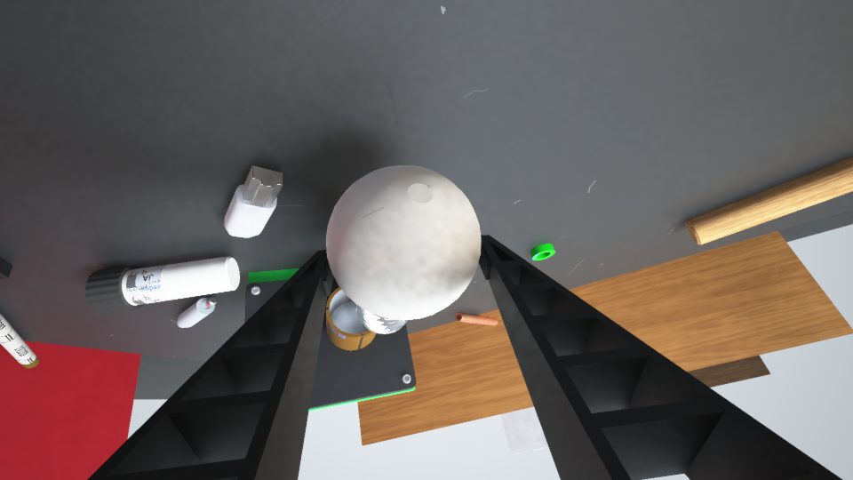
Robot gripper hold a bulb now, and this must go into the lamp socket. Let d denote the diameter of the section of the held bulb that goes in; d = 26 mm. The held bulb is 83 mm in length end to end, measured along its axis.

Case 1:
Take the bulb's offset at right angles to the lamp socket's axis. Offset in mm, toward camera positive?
5 mm
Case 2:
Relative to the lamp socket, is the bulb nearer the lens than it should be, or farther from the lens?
Nearer
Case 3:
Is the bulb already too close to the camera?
Yes
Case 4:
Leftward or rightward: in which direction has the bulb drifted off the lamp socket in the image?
Rightward
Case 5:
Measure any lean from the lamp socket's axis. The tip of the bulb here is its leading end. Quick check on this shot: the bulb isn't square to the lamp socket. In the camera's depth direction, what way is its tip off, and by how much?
Toward the camera, 4°
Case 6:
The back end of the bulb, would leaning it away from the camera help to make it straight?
No
